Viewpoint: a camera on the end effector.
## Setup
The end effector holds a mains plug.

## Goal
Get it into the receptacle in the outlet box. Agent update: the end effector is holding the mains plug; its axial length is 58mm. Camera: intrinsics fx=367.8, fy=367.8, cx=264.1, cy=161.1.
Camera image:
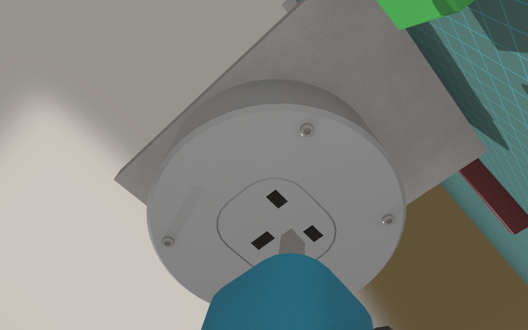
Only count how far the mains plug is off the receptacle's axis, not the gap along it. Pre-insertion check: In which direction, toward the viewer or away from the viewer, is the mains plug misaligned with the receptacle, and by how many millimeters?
Toward the viewer, 5 mm

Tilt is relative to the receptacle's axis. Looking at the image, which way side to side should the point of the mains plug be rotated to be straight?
Left

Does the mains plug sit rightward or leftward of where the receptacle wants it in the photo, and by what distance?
Rightward, 4 mm

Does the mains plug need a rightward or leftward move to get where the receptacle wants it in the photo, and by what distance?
Leftward, 4 mm

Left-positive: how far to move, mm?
4 mm

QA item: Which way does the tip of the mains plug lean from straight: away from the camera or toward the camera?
The tip leans 6° away from the camera.
